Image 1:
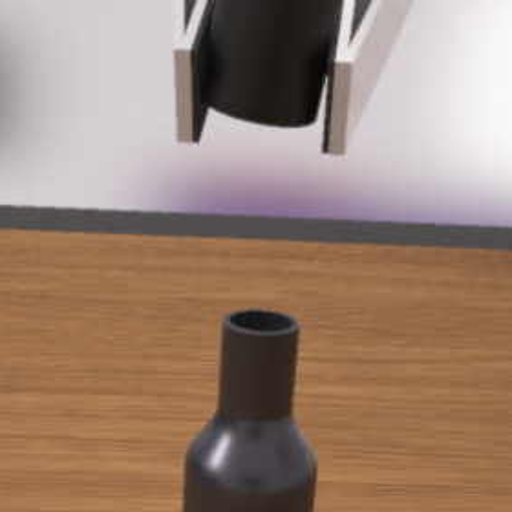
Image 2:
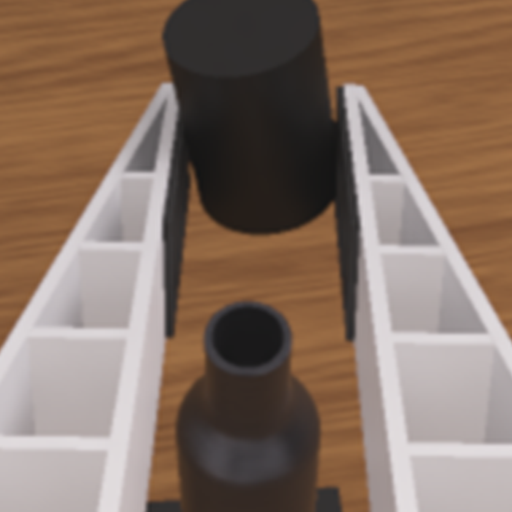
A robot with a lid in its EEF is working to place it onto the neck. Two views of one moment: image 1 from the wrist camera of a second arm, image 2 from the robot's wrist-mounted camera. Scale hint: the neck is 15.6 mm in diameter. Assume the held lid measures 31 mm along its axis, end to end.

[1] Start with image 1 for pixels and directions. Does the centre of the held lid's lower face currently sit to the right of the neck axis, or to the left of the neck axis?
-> left
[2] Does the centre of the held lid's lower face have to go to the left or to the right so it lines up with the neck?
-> right
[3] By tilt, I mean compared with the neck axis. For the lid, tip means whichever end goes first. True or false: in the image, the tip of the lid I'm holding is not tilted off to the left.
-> False
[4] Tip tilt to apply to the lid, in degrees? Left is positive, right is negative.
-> -8°
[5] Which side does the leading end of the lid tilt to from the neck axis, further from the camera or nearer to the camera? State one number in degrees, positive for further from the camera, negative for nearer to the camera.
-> 7
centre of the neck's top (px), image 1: [261, 321]
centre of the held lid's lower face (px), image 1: [258, 108]
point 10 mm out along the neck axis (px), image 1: [264, 272]
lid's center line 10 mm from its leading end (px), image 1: [269, 52]
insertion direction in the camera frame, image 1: [-0.06, 0.90, 0.42]
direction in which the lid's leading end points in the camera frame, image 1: [-0.19, 0.83, 0.52]
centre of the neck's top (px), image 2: [247, 336]
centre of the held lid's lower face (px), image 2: [269, 184]
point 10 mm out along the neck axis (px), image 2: [247, 304]
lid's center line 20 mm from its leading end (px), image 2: [251, 84]
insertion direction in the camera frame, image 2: [0.01, 0.66, 0.75]
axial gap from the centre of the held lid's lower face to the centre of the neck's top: 40.8 mm
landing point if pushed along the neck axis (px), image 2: [266, 332]
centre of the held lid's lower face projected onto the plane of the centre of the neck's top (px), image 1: [244, 320]
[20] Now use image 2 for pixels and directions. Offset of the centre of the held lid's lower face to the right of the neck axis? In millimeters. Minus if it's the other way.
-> 3.3
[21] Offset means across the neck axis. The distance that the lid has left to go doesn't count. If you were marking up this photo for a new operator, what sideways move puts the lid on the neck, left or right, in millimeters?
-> Left, 3.3 mm
